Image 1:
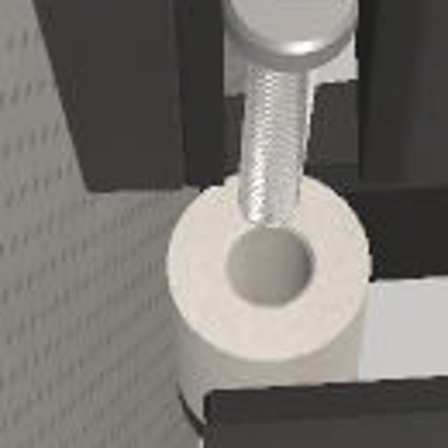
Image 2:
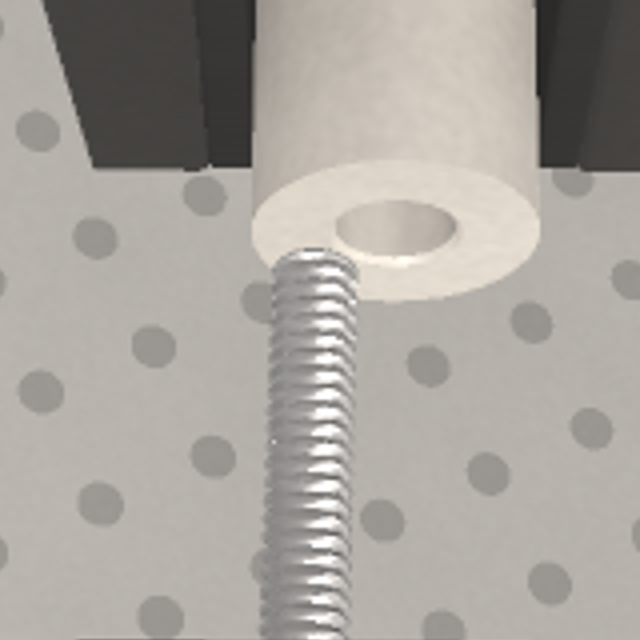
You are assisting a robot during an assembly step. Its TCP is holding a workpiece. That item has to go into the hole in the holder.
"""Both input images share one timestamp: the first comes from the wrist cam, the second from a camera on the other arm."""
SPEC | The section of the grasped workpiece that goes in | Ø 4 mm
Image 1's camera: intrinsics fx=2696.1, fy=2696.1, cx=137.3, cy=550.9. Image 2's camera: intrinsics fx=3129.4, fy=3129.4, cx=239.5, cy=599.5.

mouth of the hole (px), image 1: (268, 264)
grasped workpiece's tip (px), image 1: (267, 200)
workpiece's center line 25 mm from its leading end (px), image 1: (287, 23)
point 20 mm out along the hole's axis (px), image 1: (270, 141)
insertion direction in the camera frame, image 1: [0.04, 0.25, 0.97]
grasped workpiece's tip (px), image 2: (315, 268)
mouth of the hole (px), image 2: (395, 233)
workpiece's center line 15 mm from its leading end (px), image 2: (305, 567)
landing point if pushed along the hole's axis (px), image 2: (315, 233)
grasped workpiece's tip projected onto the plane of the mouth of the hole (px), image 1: (267, 211)
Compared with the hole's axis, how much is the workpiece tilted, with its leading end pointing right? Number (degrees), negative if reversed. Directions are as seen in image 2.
1
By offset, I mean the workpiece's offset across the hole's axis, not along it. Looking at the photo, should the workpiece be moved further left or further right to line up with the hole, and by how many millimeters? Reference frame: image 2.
Further right, 3.6 mm
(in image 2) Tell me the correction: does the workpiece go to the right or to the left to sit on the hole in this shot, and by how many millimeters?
To the right, 3.6 millimeters
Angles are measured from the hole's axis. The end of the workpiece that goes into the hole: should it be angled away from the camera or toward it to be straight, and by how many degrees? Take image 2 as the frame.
Toward the camera, 2°
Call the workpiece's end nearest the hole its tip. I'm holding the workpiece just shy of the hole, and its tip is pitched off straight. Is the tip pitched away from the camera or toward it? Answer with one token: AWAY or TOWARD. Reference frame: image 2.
AWAY
